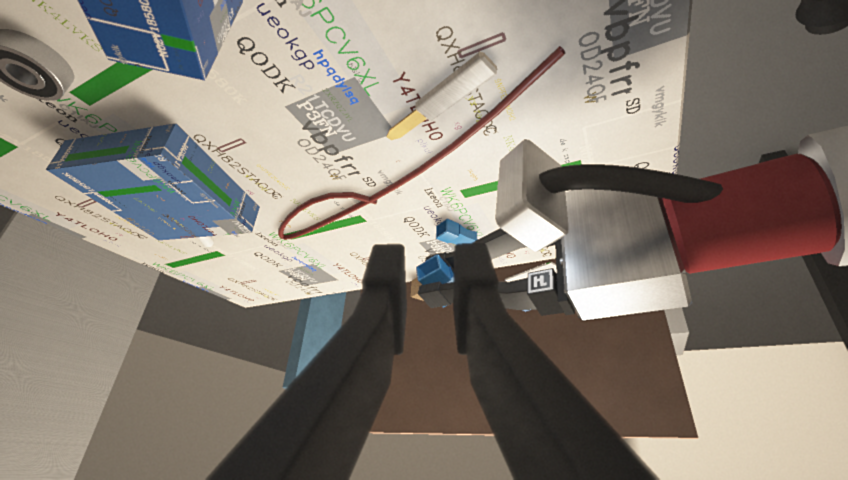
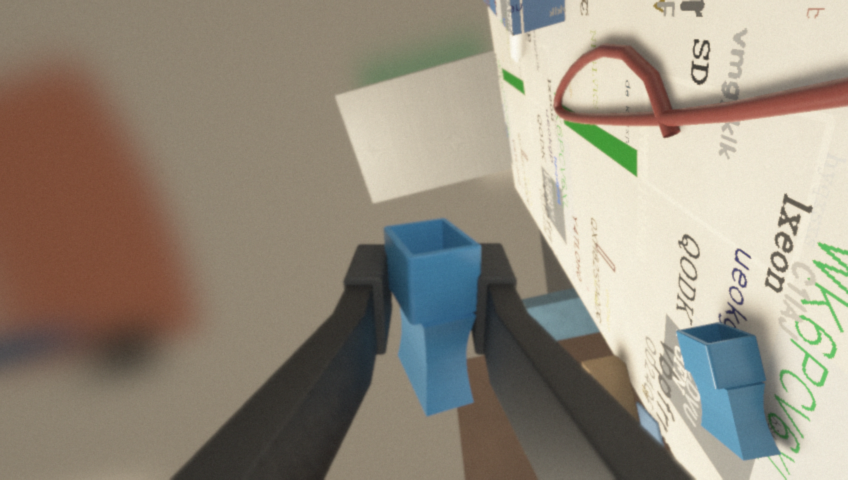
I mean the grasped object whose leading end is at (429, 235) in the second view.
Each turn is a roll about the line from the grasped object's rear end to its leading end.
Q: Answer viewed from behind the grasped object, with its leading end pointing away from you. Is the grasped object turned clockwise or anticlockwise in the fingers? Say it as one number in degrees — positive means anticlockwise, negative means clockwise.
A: -20
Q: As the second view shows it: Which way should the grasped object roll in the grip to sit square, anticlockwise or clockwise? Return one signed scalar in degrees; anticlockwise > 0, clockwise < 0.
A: -20
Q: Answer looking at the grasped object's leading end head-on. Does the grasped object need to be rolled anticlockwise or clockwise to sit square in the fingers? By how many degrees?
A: clockwise, 20 degrees
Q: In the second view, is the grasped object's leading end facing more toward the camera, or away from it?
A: toward
